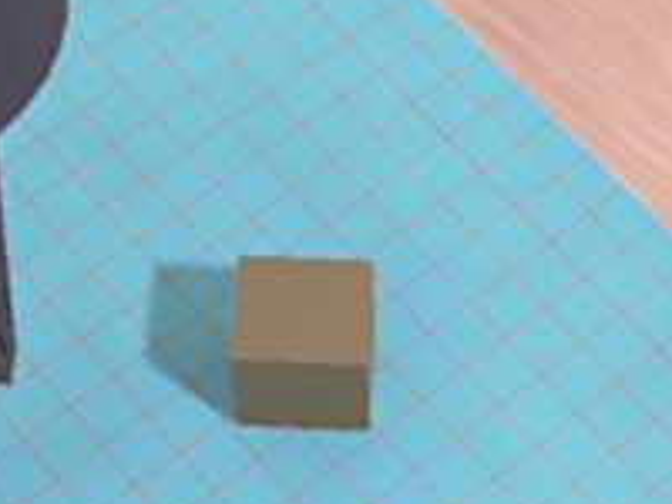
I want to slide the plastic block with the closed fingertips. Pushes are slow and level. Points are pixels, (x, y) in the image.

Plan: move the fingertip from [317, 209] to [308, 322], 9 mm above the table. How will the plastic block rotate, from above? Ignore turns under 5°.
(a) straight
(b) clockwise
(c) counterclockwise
a
